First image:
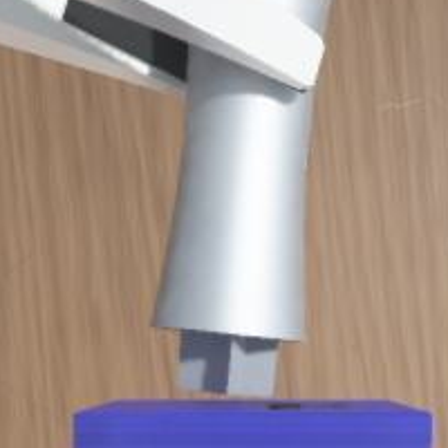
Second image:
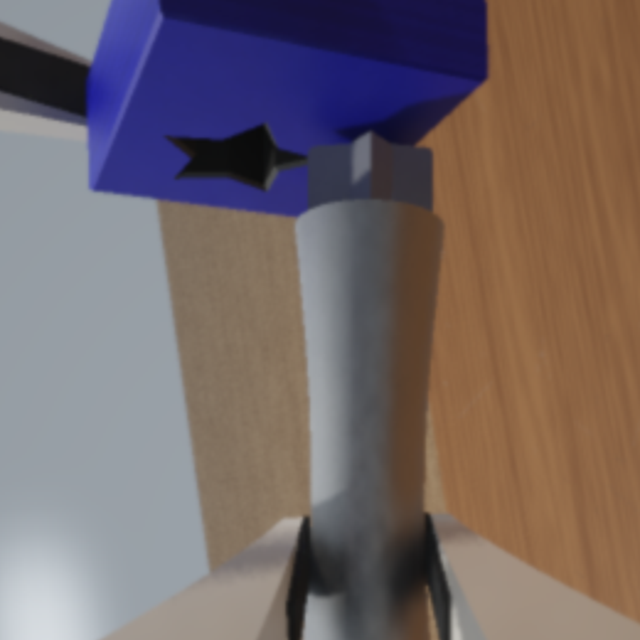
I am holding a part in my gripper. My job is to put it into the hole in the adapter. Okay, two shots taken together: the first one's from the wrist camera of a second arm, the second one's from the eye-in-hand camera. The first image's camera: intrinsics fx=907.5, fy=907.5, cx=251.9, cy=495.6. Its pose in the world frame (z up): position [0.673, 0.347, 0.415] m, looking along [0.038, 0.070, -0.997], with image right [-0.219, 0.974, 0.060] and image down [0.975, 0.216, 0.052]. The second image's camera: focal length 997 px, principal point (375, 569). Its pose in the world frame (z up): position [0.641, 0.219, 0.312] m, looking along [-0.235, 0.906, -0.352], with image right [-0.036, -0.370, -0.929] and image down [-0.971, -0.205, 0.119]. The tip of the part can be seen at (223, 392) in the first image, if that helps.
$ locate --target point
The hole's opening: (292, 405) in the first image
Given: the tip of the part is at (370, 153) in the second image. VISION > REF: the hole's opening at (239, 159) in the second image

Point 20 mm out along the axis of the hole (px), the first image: (293, 272)
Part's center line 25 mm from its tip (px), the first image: (237, 241)
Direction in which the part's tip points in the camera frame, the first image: [-0.10, 0.98, 0.14]
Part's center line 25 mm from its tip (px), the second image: (369, 347)
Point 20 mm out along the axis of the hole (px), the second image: (243, 307)
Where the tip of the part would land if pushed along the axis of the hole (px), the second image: (370, 142)
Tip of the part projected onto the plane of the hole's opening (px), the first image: (223, 401)

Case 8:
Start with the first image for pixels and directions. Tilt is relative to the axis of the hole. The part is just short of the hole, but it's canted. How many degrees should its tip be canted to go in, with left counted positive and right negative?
-5°

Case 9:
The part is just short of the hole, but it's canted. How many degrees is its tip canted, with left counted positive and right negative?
+5°

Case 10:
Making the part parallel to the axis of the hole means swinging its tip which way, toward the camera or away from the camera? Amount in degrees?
0°

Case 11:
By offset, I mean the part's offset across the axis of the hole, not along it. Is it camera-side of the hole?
No.

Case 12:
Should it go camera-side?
Yes.

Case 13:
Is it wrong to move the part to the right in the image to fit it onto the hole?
No

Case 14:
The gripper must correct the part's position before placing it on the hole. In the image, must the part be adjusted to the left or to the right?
To the right

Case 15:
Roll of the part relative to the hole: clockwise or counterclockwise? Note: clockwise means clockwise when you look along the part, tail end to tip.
Counterclockwise

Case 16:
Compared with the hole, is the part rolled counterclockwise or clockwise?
Counterclockwise

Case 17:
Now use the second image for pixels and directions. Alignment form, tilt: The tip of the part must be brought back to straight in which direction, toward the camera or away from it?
The tip must be brought back 5° away from the camera.

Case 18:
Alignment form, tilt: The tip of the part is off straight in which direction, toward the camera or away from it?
The tip is off straight by 5° toward the camera.

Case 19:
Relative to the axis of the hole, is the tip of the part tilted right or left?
Right

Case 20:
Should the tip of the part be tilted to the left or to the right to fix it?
The tip should be tilted to the left.
